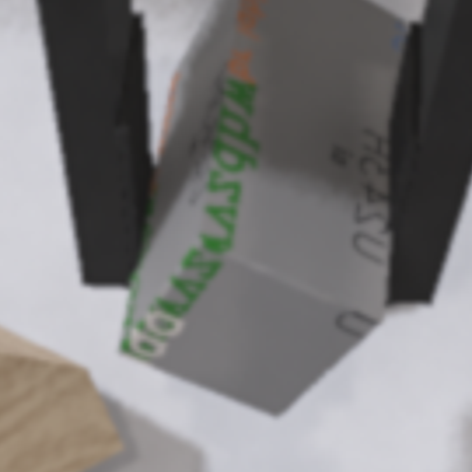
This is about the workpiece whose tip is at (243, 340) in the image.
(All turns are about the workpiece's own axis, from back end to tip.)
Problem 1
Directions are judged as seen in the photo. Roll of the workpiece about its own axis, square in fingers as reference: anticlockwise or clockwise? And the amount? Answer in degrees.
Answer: clockwise, 26°

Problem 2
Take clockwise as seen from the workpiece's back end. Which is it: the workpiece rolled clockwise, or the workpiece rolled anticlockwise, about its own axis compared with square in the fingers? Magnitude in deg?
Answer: anticlockwise, 26°

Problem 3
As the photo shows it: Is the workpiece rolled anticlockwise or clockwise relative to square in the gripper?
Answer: clockwise

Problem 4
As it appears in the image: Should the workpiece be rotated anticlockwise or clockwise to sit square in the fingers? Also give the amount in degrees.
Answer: anticlockwise, 26°
